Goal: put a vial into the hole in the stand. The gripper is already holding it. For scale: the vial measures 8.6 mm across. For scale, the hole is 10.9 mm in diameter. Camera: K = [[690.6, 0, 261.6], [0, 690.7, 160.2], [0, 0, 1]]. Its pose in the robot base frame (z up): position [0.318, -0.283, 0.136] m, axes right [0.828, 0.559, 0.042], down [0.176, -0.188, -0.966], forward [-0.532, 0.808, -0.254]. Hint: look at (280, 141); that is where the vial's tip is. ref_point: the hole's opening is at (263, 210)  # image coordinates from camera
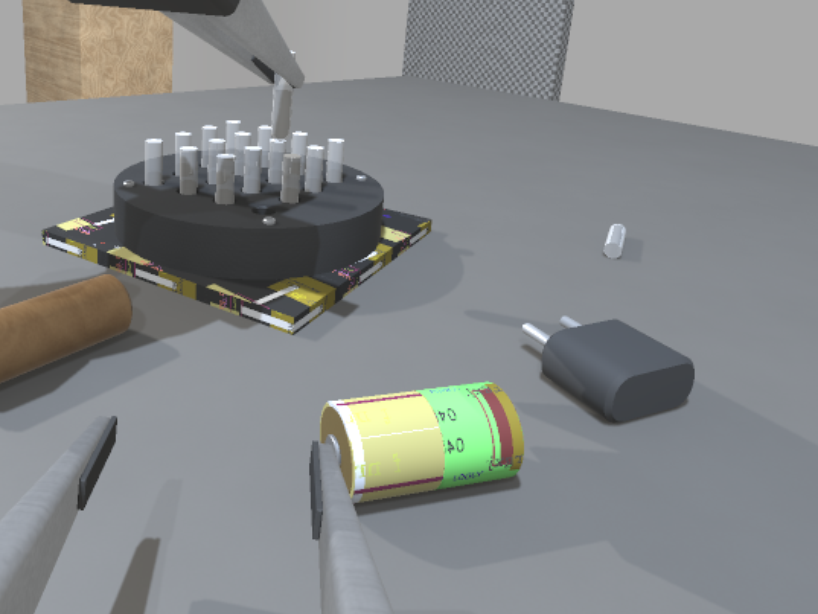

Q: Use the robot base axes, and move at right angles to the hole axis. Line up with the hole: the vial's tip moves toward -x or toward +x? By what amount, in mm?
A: 5.7 mm -x
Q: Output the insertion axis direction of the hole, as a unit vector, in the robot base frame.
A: [0.00, 0.00, -1.00]
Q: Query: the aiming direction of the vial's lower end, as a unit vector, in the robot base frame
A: [-0.02, 0.00, -1.00]
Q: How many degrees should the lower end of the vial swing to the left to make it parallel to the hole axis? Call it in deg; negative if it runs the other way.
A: -1
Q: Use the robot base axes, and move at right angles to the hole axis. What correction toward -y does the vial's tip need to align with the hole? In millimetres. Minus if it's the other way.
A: 2.1
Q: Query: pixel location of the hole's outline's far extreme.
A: (264, 207)
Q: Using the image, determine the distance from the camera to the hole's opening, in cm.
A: 32.3 cm
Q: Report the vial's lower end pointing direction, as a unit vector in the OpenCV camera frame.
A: [-0.06, 0.96, 0.27]
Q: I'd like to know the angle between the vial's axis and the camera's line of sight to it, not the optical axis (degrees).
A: 76
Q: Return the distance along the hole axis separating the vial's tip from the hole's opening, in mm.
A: 33.9
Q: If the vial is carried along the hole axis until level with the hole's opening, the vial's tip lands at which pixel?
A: (276, 212)
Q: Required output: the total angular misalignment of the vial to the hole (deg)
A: 1
